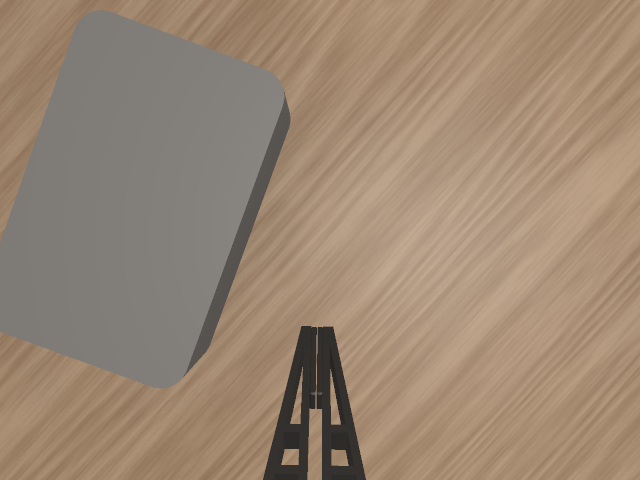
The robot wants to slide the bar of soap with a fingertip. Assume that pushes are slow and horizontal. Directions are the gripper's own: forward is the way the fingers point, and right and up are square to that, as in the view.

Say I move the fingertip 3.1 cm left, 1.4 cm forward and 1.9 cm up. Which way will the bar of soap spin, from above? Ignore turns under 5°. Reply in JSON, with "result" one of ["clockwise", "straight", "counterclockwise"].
{"result": "straight"}
